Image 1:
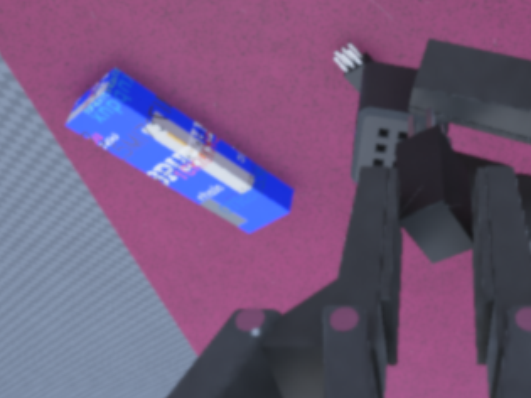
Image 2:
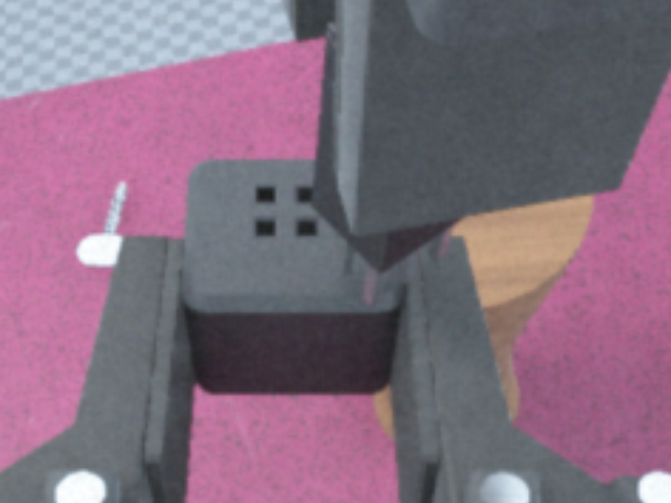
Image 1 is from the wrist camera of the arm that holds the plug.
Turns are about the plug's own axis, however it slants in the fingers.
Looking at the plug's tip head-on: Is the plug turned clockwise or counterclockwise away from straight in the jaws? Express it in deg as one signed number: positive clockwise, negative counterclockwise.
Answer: 27

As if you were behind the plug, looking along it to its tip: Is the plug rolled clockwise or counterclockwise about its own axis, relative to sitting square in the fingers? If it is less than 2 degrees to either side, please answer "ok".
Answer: counterclockwise

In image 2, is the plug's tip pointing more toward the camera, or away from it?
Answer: away
